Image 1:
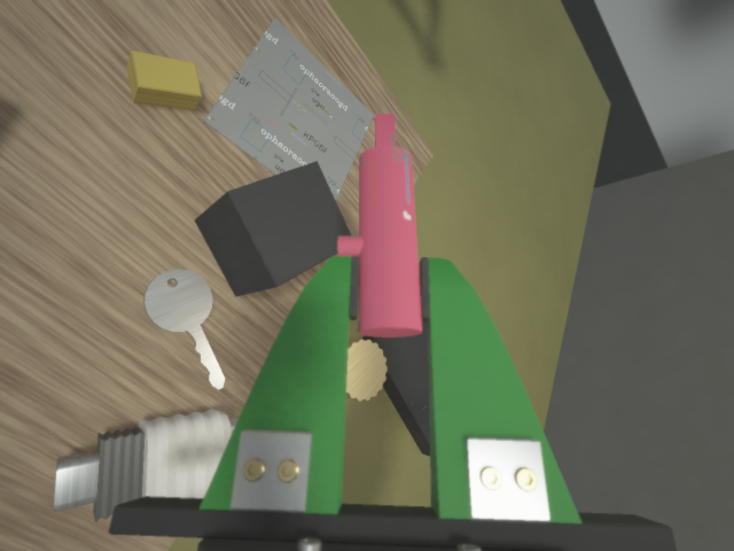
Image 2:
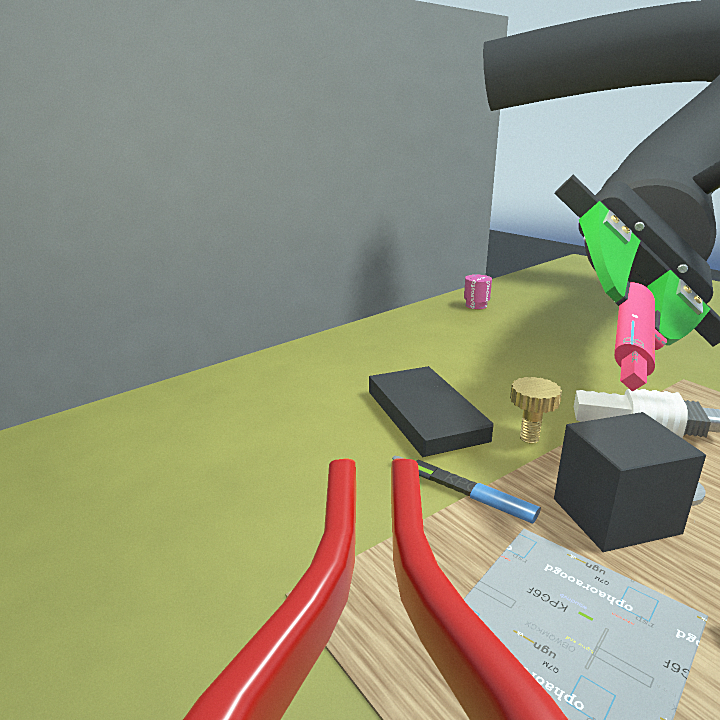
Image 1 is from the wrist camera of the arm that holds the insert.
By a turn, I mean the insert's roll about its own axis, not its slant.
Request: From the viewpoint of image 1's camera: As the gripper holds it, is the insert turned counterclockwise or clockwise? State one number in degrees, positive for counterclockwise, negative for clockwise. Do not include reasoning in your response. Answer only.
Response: -1
